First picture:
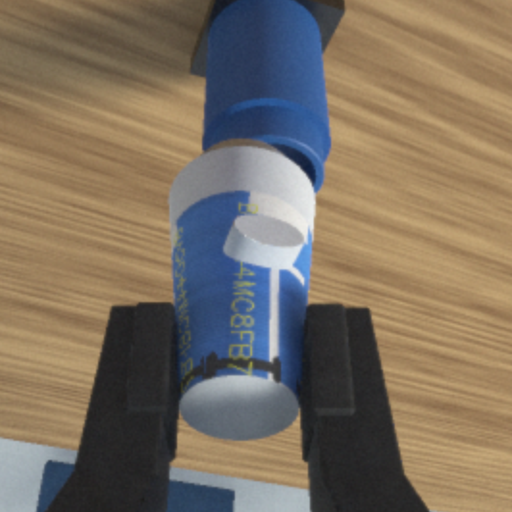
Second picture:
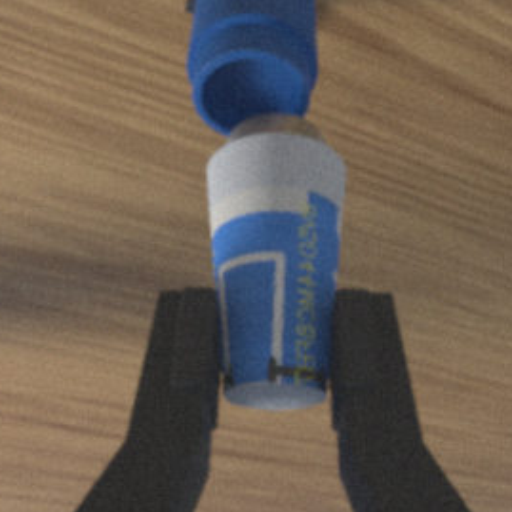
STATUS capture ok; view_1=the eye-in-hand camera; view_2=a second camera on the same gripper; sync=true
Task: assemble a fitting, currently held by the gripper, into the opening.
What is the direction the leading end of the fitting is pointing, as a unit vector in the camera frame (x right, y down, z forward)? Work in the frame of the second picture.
[0.00, -0.87, 0.49]
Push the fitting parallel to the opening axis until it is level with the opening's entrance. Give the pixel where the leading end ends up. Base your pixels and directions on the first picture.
(242, 156)
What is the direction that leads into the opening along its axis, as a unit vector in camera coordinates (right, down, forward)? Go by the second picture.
[0.01, -0.79, 0.61]
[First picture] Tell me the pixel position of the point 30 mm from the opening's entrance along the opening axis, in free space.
(269, 291)
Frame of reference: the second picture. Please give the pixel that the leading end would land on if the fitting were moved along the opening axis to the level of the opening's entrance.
(276, 123)
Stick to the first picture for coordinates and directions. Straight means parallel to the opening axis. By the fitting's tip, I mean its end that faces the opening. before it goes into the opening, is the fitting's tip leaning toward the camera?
no
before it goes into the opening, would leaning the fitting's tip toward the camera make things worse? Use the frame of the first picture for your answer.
no
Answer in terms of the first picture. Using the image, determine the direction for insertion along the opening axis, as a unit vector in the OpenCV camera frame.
[0.01, -0.79, 0.61]
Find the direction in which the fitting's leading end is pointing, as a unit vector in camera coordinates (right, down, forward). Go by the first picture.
[0.01, -0.70, 0.72]
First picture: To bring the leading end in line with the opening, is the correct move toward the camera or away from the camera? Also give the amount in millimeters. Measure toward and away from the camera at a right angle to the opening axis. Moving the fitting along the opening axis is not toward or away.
Away, 6.9 mm
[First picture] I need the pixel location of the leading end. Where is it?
(242, 178)
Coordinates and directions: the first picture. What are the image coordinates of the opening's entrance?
(267, 178)
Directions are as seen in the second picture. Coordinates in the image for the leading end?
(276, 143)
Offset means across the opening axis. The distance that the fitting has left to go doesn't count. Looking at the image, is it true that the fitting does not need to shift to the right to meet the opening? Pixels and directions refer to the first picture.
No
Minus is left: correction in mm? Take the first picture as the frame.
5.3 mm
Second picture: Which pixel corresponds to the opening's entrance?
(251, 99)
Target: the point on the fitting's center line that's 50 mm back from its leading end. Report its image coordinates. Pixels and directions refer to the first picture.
(239, 381)
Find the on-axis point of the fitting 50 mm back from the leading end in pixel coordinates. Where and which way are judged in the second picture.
(275, 368)
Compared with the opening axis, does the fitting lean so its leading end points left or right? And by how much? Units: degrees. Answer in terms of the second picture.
0°
